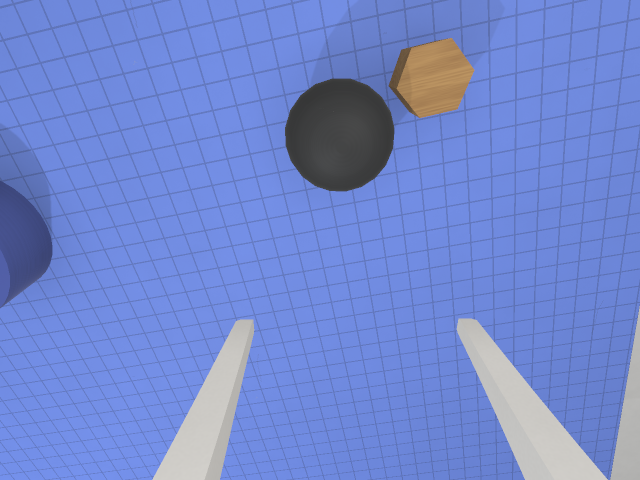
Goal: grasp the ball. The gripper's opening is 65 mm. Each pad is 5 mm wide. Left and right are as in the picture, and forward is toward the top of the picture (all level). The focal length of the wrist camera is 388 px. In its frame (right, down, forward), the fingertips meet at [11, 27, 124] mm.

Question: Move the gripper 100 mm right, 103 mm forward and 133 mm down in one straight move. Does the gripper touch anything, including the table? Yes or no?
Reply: No
